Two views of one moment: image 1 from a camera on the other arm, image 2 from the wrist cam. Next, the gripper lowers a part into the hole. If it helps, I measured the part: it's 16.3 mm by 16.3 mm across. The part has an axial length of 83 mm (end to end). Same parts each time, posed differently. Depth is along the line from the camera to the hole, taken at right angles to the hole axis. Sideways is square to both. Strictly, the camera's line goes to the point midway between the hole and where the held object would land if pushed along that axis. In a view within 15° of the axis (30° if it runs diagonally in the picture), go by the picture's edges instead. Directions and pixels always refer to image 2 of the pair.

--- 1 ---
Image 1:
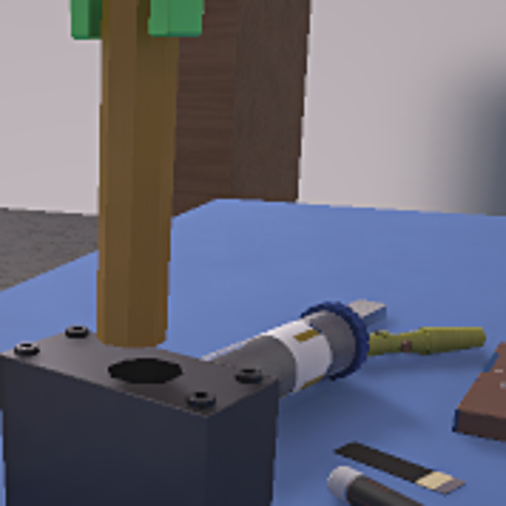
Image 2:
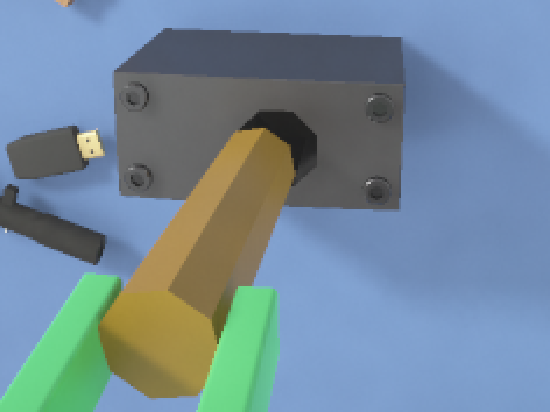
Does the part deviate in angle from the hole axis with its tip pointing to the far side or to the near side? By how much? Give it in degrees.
Far side, 3.1°
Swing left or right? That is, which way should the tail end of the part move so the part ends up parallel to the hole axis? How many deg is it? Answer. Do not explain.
Right, 2.2°
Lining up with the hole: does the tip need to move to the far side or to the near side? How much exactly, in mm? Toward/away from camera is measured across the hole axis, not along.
Near side, 2.3 mm
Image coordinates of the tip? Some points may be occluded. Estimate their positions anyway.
(256, 164)
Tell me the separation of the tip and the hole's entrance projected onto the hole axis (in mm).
7.8 mm

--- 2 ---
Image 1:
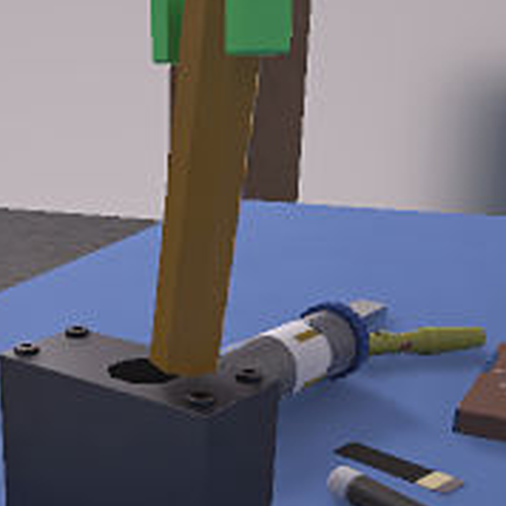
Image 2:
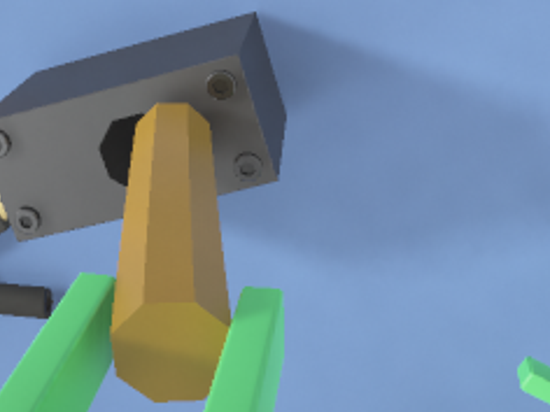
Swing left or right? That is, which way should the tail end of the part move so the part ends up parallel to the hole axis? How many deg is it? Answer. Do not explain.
Left, 8.4°
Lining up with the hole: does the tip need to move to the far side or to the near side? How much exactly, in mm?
Far side, 9.1 mm
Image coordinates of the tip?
(173, 138)
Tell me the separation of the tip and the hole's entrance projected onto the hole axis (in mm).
4.2 mm

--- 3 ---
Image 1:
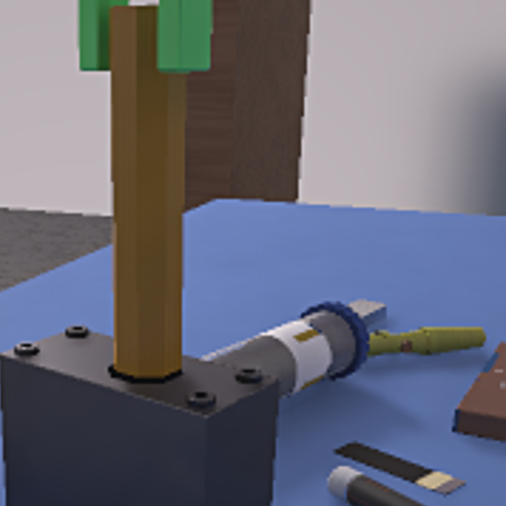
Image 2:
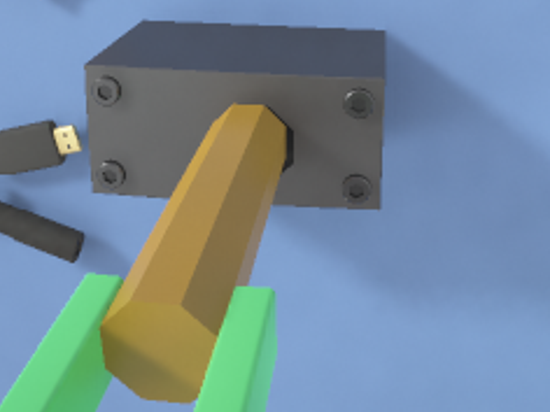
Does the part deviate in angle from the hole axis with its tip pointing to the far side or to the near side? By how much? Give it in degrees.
Near side, 0.6°
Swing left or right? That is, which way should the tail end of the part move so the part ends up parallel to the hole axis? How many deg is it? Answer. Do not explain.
Left, 0.4°
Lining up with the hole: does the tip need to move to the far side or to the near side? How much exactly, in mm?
Far side, 1.2 mm
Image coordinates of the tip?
(249, 139)
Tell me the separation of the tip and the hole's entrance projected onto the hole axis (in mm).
0.9 mm
